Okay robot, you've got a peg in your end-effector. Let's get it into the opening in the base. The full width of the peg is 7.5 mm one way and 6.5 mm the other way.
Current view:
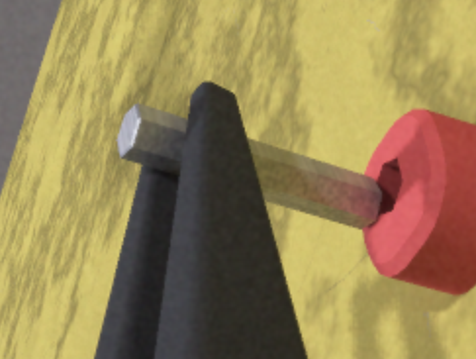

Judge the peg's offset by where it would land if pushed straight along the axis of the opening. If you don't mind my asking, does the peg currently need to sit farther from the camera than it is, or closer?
closer
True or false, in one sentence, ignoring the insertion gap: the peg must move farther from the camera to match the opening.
False, it must not move farther from the camera.
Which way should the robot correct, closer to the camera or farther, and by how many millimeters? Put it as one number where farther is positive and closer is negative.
-3.5 mm
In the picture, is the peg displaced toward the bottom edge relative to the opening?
Yes
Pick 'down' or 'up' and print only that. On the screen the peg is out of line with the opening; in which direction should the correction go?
up
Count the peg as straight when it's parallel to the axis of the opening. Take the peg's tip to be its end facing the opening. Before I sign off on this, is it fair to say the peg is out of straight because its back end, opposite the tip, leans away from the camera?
No
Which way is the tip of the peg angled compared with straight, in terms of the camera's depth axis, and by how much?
Away from the camera, 7°
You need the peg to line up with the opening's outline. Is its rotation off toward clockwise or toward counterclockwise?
It's off toward counterclockwise.
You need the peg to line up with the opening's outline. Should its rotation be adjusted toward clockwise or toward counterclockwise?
It should be adjusted toward clockwise.
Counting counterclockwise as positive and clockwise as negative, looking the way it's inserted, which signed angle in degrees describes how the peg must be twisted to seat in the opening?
-13°
